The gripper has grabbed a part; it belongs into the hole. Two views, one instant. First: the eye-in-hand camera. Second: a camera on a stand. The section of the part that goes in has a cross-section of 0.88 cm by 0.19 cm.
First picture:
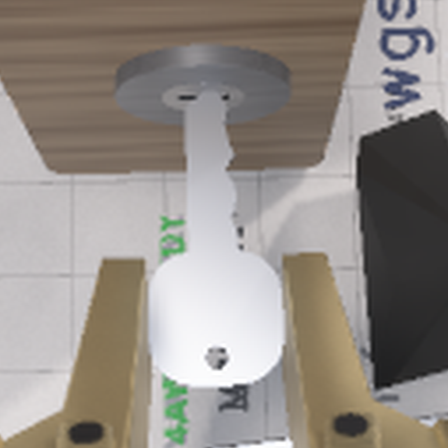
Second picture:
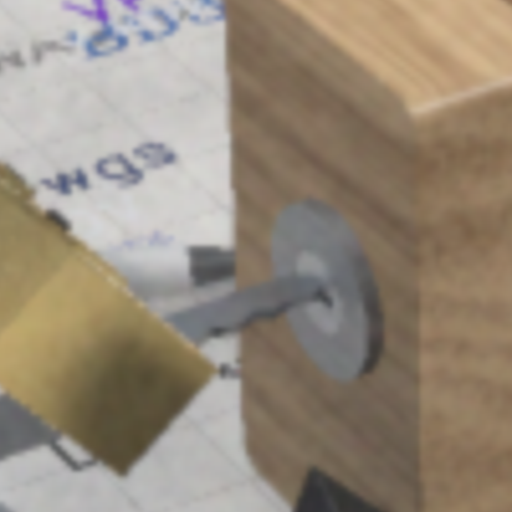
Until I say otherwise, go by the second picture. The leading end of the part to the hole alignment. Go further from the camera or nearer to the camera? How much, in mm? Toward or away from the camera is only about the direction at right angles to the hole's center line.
Further, 2 mm

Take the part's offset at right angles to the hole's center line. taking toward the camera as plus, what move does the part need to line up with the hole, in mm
-2 mm

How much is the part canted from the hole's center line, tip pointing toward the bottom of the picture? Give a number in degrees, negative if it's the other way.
0

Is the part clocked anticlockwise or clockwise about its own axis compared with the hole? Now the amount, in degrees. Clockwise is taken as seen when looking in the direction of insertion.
0°

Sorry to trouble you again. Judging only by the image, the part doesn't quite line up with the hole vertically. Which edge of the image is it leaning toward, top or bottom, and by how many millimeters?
Top, 1 mm

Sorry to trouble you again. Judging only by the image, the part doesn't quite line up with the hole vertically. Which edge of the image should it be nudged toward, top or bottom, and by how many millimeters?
Bottom, 1 mm
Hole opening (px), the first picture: (203, 97)
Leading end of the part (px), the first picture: (209, 93)
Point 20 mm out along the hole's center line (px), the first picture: (206, 207)
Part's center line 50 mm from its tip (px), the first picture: (217, 378)
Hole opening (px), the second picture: (318, 292)
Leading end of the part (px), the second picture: (320, 283)
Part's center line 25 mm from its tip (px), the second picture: (190, 328)
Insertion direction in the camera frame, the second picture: [0.86, -0.29, 0.42]
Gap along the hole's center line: 0 mm
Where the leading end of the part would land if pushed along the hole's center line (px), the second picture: (321, 283)
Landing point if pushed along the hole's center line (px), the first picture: (209, 92)
